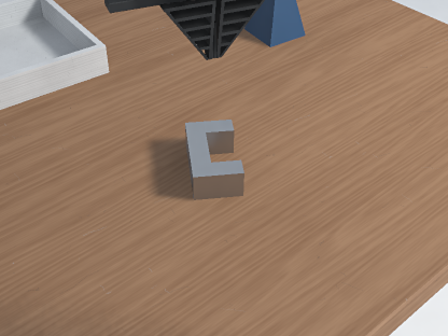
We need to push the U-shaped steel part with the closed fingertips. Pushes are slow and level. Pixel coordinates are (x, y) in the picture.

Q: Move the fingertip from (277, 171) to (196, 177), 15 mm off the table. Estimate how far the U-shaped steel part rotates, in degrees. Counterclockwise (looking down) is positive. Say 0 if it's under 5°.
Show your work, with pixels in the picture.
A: In the picture, it goes mostly left.
The center of mass is at (208, 158).
The push's line passes below the center of mass.
Pushing left, below the center of mass, turns it clockwise.
Answer: -48
